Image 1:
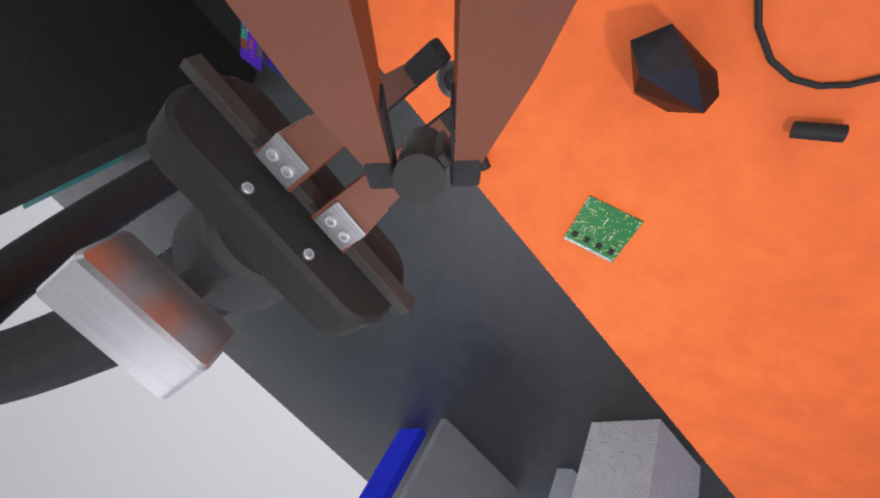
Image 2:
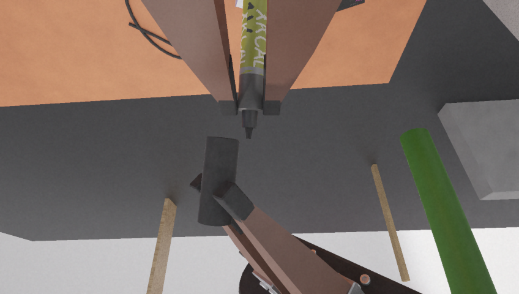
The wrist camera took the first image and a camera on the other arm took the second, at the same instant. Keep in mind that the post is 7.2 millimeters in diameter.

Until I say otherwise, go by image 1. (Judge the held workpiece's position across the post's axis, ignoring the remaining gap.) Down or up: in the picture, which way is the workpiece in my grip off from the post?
down
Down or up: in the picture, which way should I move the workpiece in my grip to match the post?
up
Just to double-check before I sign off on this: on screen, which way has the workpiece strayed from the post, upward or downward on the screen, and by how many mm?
Downward, 18.2 mm
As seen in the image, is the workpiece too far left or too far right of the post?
Too far left
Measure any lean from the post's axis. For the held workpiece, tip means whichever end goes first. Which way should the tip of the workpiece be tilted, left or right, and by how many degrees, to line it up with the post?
Left, 1.6 degrees
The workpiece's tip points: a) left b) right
b
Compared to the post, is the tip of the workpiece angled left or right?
Right.
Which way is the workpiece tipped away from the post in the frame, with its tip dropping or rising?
rising
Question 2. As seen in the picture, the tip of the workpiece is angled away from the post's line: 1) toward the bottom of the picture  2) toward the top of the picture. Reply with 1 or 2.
2
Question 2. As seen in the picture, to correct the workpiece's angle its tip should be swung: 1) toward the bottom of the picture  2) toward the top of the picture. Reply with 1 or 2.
1
